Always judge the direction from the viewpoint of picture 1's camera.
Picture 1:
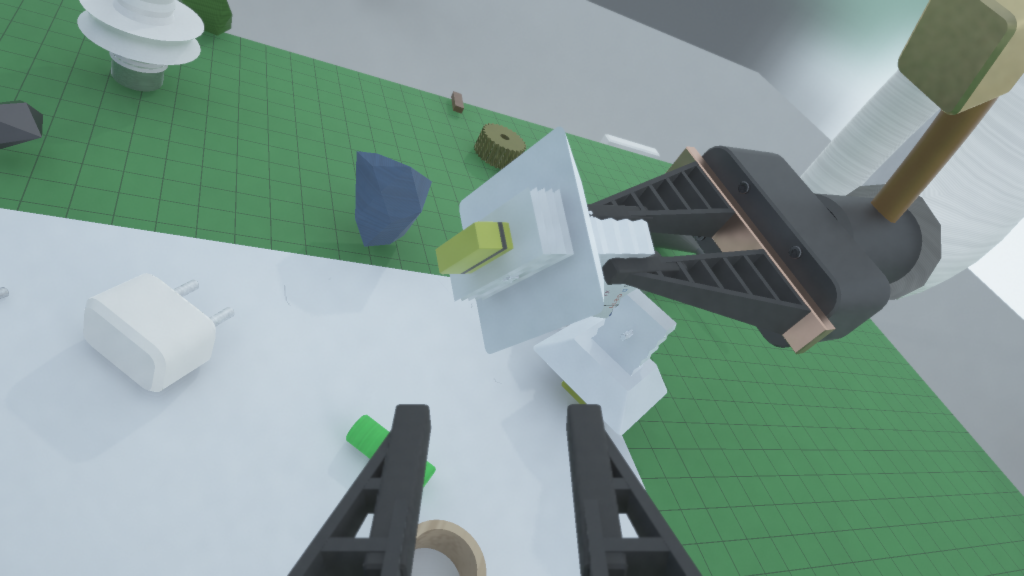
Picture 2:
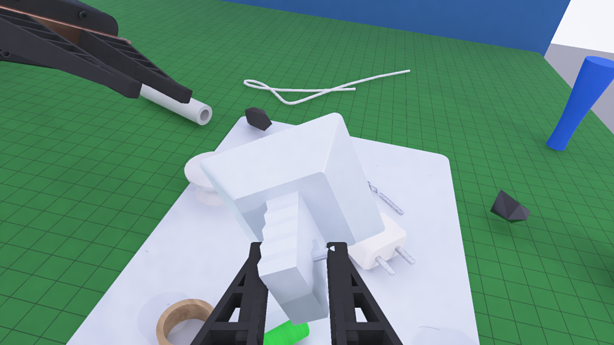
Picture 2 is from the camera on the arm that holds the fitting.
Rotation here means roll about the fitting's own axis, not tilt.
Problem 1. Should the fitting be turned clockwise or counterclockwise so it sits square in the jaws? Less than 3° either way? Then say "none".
counterclockwise
